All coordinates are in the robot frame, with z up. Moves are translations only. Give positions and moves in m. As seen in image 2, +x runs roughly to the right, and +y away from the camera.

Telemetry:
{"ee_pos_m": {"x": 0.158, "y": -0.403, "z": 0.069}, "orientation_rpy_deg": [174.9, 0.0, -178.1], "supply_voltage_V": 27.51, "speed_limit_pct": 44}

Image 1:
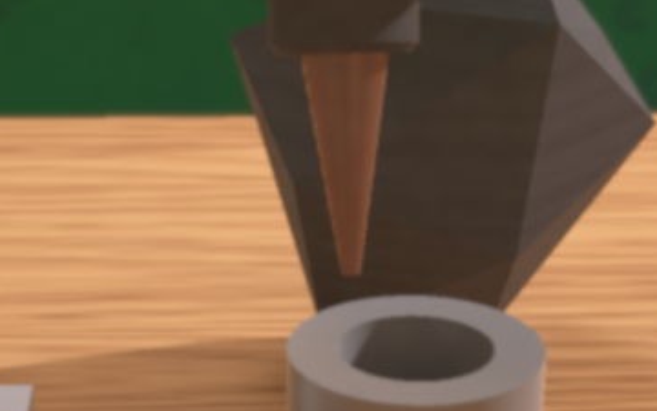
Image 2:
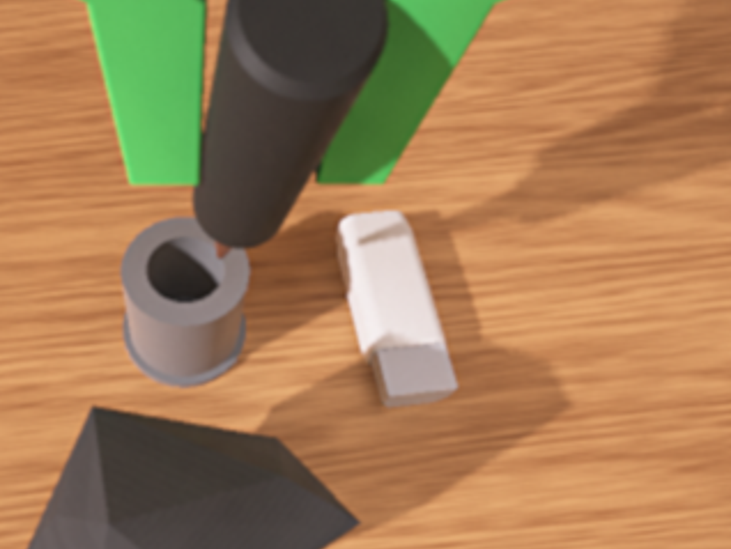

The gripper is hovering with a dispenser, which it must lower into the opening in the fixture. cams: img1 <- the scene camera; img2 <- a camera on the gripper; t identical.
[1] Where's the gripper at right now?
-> {"x": 0.158, "y": -0.403, "z": 0.069}

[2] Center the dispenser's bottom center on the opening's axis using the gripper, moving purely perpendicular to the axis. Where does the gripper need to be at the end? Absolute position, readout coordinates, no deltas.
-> {"x": 0.151, "y": -0.401, "z": 0.069}

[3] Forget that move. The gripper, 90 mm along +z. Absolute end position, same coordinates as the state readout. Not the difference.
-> {"x": 0.158, "y": -0.403, "z": 0.159}
